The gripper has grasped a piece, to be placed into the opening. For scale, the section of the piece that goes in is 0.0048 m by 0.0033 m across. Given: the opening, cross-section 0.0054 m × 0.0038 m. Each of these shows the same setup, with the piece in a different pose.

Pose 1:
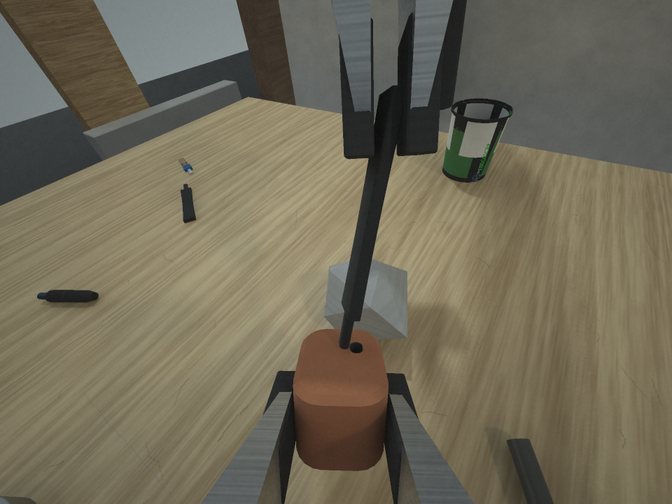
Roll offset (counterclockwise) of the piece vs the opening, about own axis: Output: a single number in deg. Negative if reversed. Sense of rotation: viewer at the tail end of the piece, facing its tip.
10.4
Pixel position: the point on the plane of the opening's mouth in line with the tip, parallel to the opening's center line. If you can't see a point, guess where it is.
(343, 347)

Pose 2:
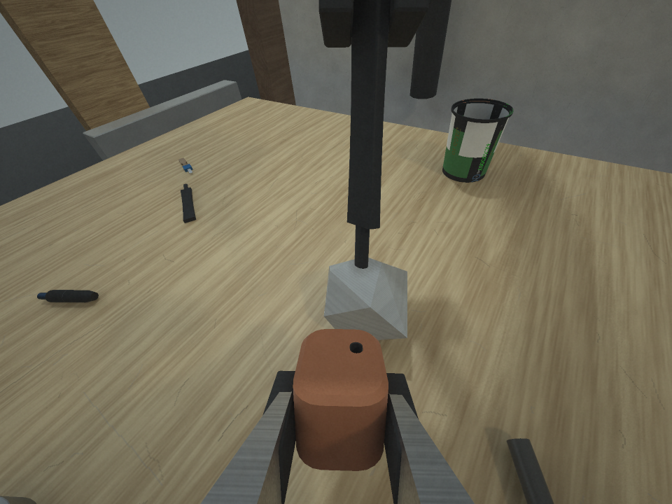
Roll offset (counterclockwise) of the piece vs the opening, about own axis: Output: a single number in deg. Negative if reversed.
31.8
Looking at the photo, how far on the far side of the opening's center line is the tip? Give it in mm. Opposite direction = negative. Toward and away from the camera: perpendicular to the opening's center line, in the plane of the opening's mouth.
1.5
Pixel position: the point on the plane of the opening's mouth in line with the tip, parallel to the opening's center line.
(358, 344)
